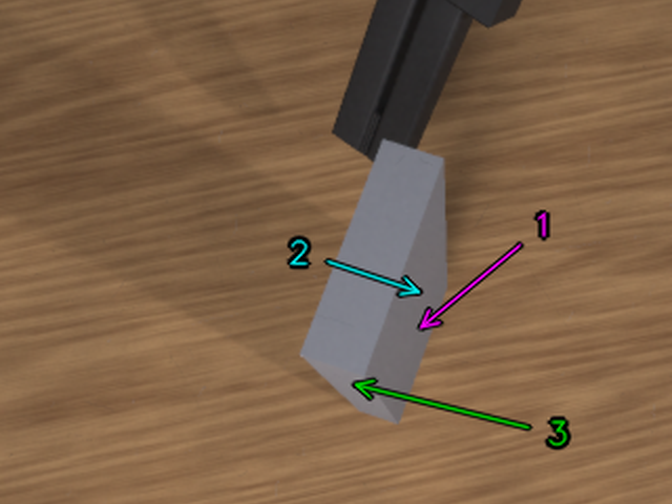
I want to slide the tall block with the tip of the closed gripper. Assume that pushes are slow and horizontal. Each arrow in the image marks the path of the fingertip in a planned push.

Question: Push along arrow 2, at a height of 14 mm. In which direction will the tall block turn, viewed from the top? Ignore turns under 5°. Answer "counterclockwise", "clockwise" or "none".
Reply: clockwise
